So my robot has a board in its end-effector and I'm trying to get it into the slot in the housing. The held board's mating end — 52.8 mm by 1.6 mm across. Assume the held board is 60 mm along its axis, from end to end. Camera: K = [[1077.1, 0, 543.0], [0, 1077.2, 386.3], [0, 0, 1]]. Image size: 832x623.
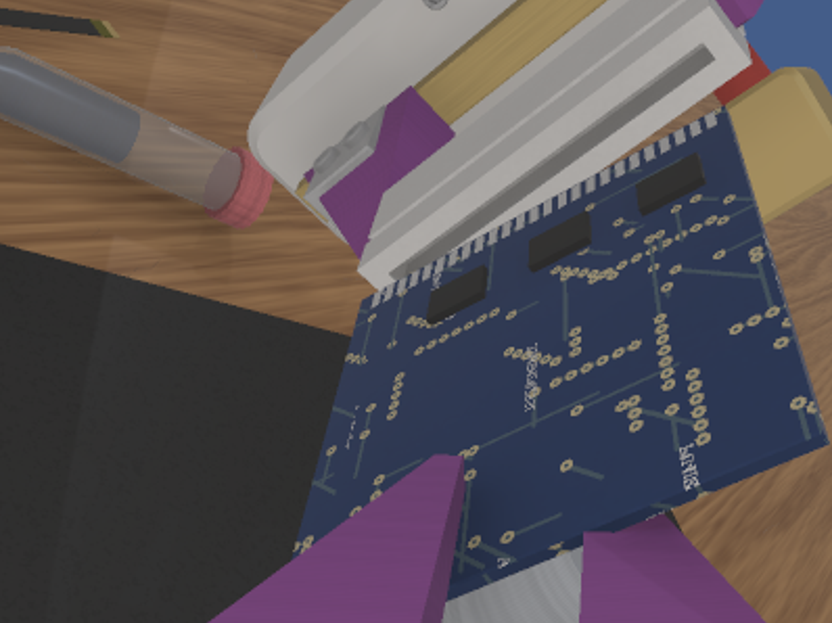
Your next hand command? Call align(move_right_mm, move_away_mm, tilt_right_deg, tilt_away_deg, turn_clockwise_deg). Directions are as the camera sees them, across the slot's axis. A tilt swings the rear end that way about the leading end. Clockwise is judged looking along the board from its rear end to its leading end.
align(-0.1, -0.1, -2, 2, -9)
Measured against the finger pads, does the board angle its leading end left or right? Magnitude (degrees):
left, 3°
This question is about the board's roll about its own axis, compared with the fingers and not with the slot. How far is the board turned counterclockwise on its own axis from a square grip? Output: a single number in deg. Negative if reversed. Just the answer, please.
31
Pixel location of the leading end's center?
(534, 212)
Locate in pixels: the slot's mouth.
(538, 175)
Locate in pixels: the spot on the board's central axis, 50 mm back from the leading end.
(523, 485)
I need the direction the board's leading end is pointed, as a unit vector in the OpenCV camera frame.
[0.01, -0.61, 0.79]
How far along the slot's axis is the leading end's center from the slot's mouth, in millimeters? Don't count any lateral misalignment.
9.4 mm
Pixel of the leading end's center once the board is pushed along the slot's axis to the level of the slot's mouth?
(539, 176)
